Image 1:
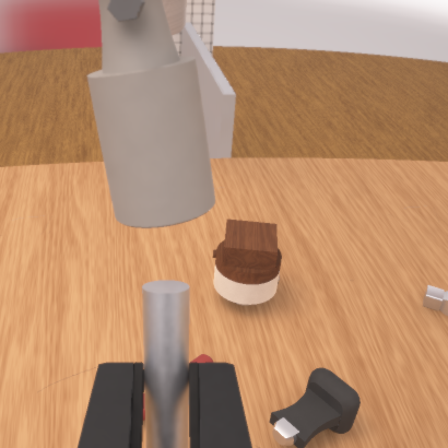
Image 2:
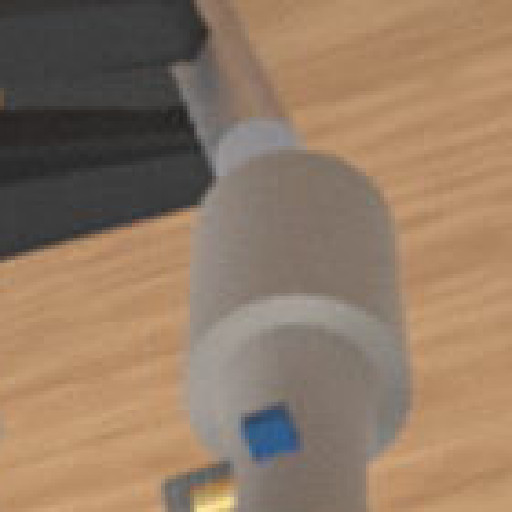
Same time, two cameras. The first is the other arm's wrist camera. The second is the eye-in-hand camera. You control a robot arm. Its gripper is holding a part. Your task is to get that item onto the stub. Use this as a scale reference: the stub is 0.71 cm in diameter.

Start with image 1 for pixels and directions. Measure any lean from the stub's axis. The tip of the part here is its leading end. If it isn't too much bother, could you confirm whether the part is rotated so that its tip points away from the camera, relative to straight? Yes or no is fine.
Yes
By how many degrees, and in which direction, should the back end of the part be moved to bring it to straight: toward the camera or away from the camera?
11°, away from the camera
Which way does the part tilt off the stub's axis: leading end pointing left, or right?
right
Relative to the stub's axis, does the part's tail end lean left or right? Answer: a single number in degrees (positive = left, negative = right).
9
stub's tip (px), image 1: (165, 286)
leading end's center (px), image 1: (165, 208)
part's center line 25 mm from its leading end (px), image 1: (136, 37)
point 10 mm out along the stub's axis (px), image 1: (165, 220)
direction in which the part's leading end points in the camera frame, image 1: [0.15, 0.87, 0.47]
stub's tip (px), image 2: (258, 158)
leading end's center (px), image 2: (294, 237)
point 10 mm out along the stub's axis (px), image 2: (288, 224)
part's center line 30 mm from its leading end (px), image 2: (299, 474)
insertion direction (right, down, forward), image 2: [-0.26, -0.70, 0.67]
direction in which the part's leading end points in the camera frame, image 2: [-0.04, -0.67, 0.74]
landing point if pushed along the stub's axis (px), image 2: (258, 158)
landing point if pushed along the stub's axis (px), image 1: (165, 286)
